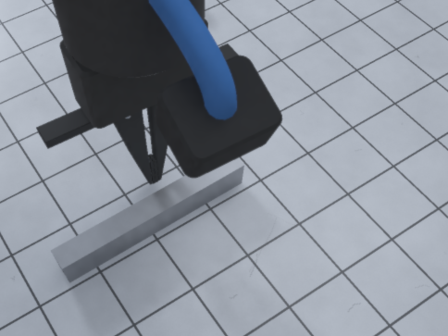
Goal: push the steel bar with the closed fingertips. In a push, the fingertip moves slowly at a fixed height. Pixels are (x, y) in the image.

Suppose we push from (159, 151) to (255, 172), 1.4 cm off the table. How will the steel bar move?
It slides, and turns clockwise by about 15° (seen from above).
